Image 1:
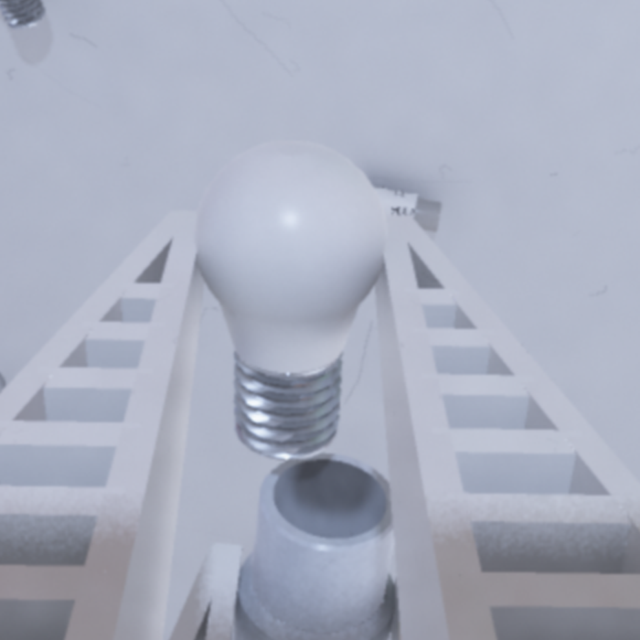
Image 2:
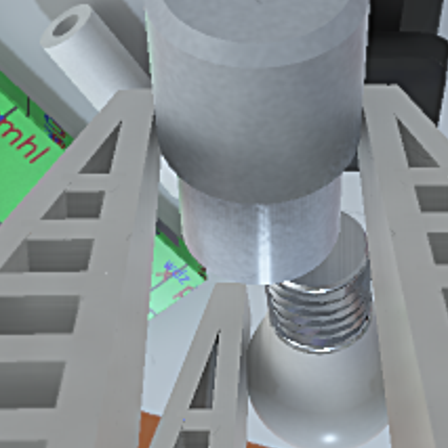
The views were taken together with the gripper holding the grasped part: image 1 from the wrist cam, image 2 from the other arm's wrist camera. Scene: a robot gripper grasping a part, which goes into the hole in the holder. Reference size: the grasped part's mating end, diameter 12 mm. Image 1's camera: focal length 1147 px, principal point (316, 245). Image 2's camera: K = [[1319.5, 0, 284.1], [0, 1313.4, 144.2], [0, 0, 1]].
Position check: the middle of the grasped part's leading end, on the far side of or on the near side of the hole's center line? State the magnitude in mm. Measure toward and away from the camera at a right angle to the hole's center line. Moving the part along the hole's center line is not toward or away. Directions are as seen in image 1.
Far side, 2 mm

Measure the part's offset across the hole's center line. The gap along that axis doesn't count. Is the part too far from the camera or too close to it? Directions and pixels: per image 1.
Too far from the camera, by 2 mm.
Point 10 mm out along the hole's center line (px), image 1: (339, 428)
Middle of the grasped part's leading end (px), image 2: (314, 245)
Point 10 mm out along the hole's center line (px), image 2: (261, 282)
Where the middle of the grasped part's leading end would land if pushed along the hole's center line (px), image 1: (281, 476)
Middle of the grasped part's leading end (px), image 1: (286, 428)
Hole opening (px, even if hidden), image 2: (260, 223)

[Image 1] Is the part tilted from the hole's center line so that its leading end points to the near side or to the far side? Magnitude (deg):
0 degrees
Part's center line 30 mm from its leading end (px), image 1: (291, 190)
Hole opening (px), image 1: (330, 497)
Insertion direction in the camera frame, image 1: [-0.10, 0.86, 0.50]
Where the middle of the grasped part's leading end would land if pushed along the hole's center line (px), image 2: (316, 203)
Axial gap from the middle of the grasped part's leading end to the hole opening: 7 mm
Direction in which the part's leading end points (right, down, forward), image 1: [-0.03, 0.87, 0.49]
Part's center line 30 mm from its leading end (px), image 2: (328, 393)

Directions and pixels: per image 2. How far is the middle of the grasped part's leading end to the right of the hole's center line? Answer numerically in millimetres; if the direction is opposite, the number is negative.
+6

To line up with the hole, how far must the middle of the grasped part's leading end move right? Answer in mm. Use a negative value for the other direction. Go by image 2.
-6
